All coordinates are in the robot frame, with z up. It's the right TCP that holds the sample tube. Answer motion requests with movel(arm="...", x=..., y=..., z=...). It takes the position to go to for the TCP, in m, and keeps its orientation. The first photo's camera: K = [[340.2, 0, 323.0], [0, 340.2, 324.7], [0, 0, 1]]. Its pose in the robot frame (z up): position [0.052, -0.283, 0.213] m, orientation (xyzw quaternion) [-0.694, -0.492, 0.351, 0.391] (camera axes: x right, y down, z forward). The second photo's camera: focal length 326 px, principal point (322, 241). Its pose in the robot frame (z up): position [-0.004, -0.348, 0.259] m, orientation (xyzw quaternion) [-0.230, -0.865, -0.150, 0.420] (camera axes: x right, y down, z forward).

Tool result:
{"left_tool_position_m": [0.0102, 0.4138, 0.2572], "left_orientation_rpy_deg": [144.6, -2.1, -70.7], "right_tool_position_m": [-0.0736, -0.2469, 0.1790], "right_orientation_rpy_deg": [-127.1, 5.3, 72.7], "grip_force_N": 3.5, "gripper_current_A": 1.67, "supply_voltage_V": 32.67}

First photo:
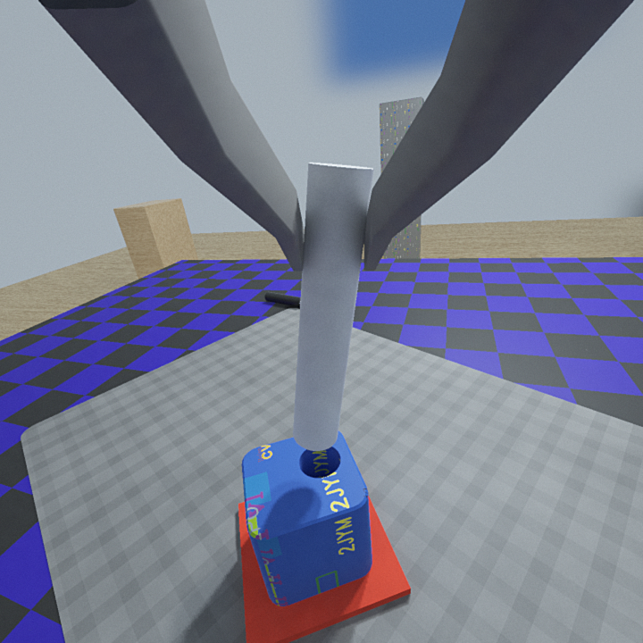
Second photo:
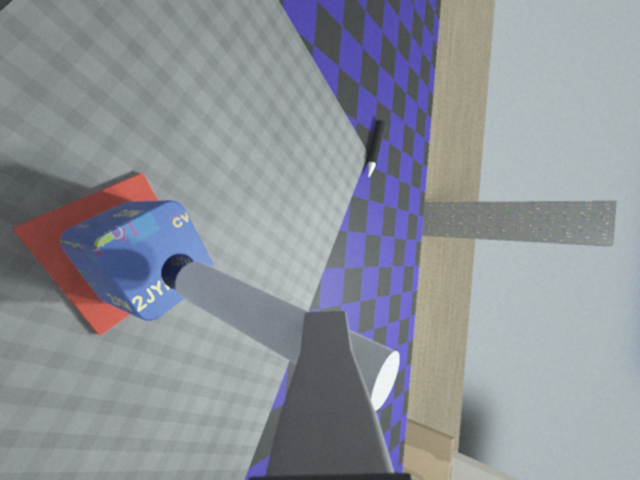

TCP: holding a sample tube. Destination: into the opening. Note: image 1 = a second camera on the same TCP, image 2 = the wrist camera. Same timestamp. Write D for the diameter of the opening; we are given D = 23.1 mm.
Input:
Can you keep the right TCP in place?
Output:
movel(arm="right", x=-0.0736, y=-0.2469, z=0.1790)
